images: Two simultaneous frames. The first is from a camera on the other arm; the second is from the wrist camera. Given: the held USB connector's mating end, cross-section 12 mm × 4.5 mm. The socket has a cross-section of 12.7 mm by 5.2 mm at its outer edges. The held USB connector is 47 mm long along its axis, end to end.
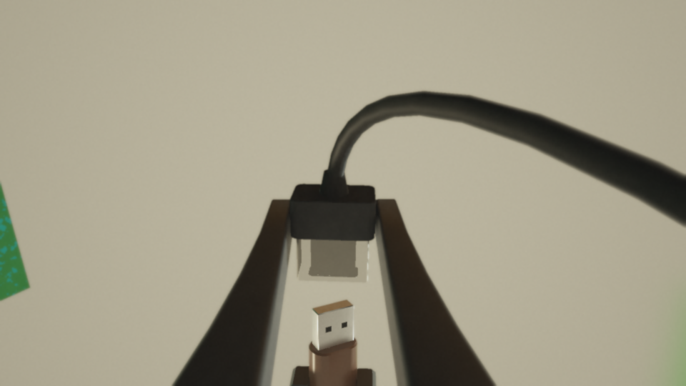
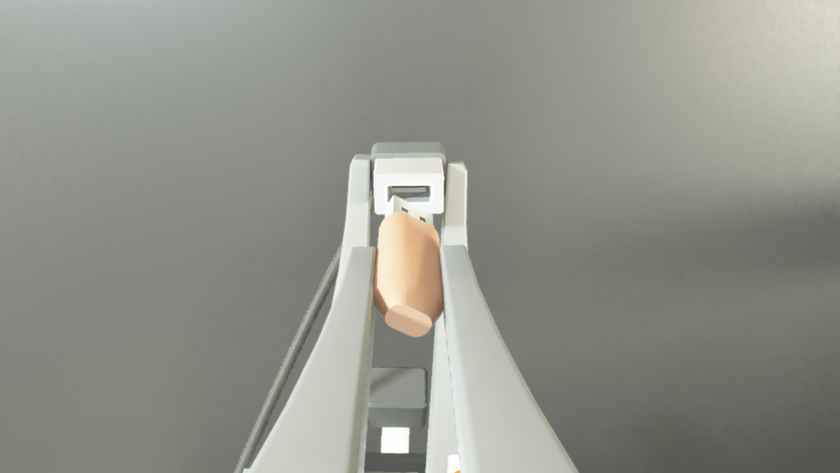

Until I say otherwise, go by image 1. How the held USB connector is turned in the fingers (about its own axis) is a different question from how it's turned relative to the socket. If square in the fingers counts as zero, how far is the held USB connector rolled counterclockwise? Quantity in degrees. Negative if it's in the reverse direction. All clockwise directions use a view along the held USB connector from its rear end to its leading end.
-30
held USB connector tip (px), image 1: (333, 306)
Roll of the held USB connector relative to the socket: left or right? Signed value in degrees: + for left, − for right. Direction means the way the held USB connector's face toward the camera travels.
-30
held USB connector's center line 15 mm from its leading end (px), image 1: (333, 350)
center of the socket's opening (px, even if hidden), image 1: (333, 271)
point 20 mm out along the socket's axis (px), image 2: (409, 224)
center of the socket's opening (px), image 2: (408, 194)
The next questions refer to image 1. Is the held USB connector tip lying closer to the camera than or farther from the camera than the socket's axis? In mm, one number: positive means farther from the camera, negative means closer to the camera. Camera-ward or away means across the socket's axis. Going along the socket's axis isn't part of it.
0.1
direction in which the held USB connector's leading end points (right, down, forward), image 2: [-0.01, -0.51, 0.86]
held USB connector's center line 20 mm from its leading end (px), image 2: (409, 250)
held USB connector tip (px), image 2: (409, 210)
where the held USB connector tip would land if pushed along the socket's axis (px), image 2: (409, 193)
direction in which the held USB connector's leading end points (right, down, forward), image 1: [0.00, -0.96, -0.26]
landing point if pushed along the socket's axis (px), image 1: (333, 271)
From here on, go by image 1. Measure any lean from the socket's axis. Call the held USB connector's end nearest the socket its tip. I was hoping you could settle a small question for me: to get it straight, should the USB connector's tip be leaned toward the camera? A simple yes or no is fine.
Yes
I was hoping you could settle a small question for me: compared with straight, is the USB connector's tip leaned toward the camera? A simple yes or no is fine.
No
